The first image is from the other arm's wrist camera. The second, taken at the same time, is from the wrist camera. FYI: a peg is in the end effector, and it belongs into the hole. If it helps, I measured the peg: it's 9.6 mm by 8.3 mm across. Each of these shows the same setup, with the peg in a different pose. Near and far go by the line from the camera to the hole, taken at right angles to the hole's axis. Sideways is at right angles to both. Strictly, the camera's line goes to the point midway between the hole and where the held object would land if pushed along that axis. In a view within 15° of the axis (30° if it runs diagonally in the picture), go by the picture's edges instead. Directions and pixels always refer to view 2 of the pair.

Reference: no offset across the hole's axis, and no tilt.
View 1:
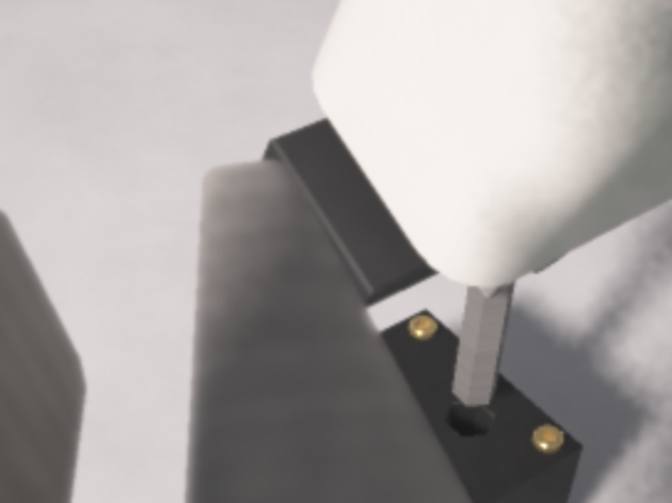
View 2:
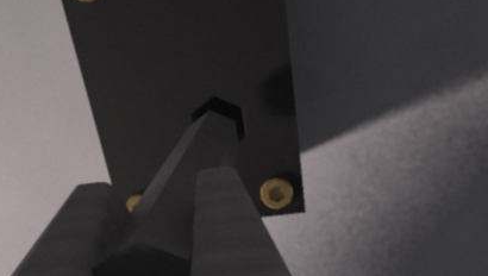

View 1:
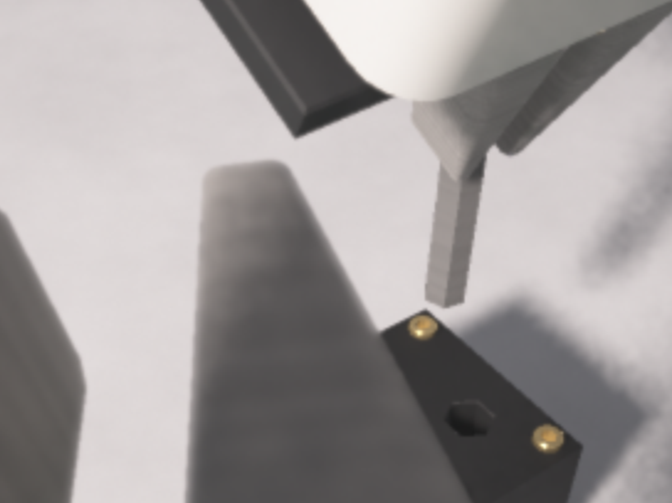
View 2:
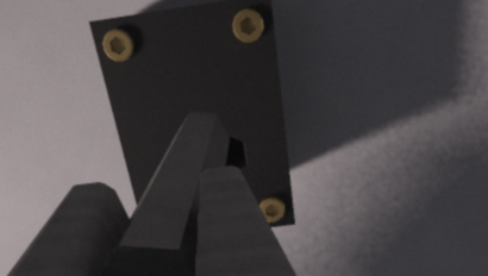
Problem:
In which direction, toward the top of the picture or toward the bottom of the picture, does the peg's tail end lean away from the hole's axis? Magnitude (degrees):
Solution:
0°
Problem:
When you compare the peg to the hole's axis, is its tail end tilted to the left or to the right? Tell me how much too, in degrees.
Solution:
Right, 1°
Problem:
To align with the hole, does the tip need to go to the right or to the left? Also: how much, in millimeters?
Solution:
Right, 1.9 mm
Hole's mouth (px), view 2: (225, 156)
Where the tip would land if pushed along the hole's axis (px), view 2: (215, 104)
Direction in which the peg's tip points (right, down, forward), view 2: [0.00, -0.44, 0.90]

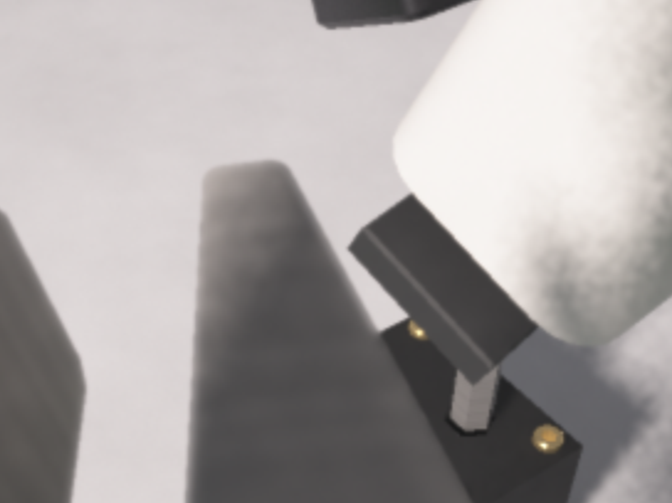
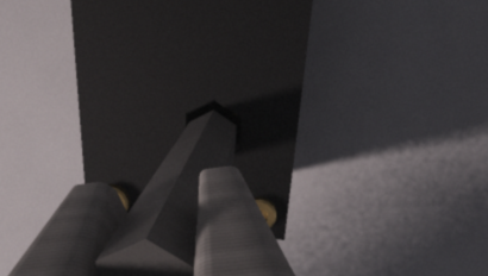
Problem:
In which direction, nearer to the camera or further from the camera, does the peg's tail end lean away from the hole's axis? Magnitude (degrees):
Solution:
0°
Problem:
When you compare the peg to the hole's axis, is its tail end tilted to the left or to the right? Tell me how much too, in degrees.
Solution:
0°
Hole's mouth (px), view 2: (213, 132)
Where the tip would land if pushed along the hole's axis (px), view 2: (213, 135)
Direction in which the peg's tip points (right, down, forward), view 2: [0.04, -0.44, 0.90]

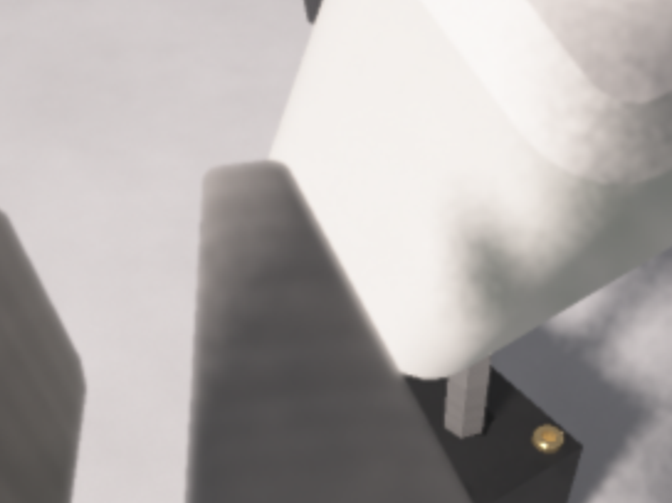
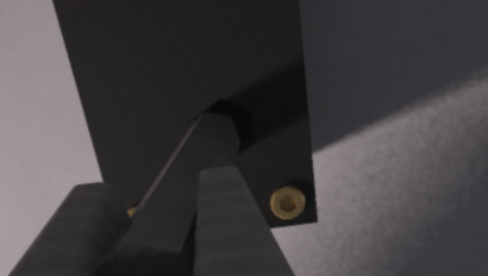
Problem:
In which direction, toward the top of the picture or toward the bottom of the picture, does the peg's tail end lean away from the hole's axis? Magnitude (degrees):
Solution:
0°
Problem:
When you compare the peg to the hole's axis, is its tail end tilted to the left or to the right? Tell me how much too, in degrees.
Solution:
Left, 3°
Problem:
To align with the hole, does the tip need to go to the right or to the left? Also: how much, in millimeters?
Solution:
Right, 2.1 mm
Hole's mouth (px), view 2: (225, 130)
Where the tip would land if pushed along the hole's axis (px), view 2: (214, 135)
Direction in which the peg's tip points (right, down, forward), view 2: [0.04, -0.44, 0.90]

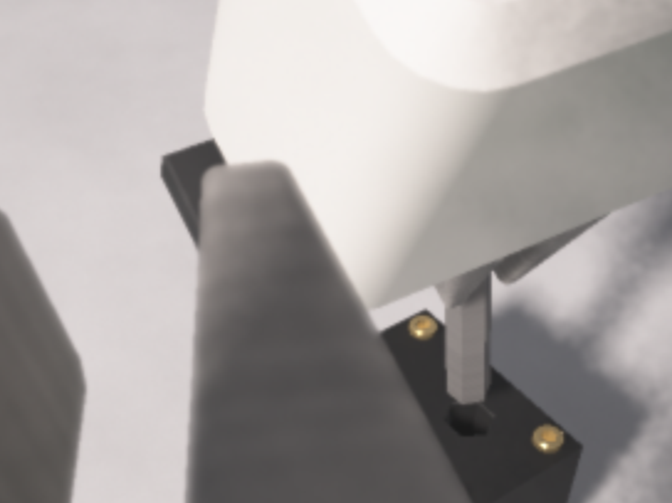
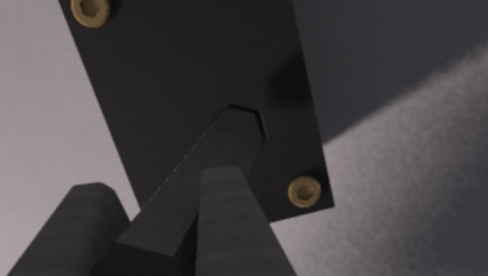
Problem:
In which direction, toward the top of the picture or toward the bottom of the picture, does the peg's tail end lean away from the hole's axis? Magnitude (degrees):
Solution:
Down, 2°
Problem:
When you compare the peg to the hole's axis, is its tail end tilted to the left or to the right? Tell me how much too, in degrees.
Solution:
Left, 8°
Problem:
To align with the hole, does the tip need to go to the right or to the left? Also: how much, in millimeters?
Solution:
Right, 0.4 mm
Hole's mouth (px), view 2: (239, 131)
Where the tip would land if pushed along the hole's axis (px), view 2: (237, 123)
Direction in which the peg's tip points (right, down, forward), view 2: [0.13, -0.45, 0.88]

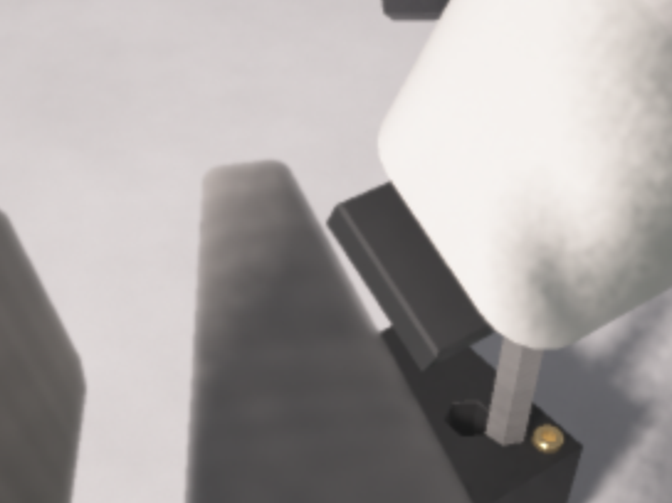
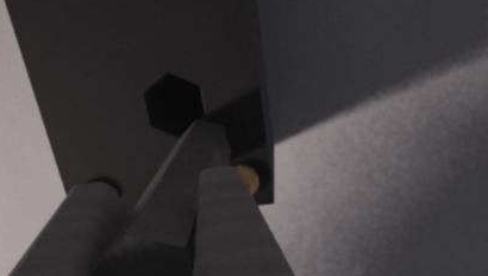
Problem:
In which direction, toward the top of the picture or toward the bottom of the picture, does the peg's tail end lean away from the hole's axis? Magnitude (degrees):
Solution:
Up, 2°
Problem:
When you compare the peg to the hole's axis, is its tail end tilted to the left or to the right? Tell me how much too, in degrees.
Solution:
Right, 2°
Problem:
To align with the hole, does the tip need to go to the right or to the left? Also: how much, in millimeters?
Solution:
Left, 5.1 mm
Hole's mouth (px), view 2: (175, 106)
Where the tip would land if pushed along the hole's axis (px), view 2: (205, 144)
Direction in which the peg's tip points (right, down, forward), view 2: [0.01, -0.40, 0.91]
